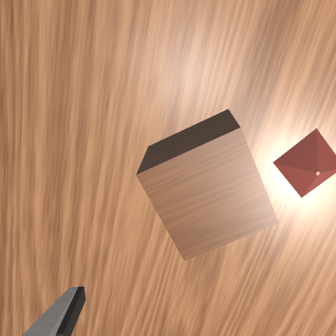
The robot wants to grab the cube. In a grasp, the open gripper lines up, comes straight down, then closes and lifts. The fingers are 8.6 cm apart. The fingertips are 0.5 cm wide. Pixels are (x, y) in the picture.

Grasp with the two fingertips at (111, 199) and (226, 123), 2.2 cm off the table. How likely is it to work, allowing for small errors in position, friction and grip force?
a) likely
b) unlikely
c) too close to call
b
